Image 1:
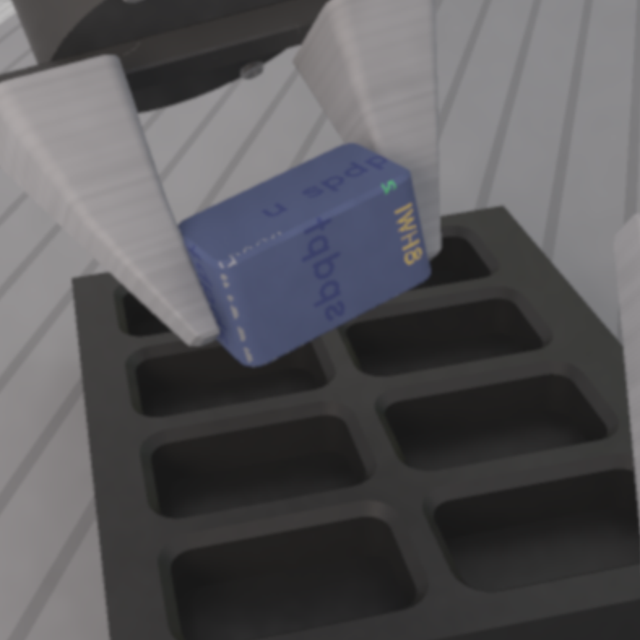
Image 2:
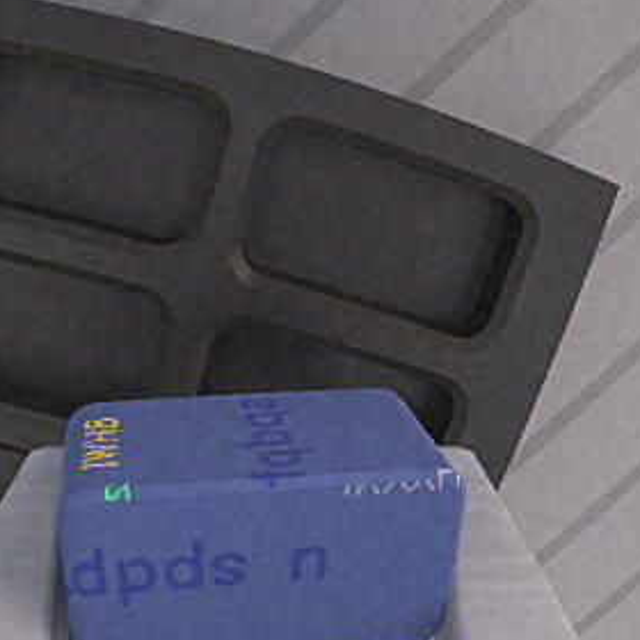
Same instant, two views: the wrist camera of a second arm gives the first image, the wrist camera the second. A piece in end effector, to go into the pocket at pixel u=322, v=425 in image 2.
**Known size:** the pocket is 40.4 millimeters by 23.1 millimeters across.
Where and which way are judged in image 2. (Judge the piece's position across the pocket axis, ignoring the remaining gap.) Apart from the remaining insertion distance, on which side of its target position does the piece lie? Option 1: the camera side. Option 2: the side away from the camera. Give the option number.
1

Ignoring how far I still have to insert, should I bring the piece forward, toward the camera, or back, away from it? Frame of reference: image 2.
I should bring it back.

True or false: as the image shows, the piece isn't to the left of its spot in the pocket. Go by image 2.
False

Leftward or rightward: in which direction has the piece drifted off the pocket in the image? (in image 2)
Leftward

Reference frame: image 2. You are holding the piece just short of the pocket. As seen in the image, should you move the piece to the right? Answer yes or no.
Yes

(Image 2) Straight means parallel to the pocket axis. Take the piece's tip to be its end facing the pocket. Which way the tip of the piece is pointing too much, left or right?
It points too much to the left.

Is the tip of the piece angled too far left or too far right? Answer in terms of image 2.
Too far left

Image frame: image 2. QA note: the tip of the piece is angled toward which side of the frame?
Left

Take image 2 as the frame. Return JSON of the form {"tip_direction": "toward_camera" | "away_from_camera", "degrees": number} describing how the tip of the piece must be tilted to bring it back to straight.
{"tip_direction": "away_from_camera", "degrees": 5}

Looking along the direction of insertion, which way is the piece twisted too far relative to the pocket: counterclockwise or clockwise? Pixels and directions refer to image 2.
counterclockwise

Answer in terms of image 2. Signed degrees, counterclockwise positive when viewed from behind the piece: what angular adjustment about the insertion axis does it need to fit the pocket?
-17
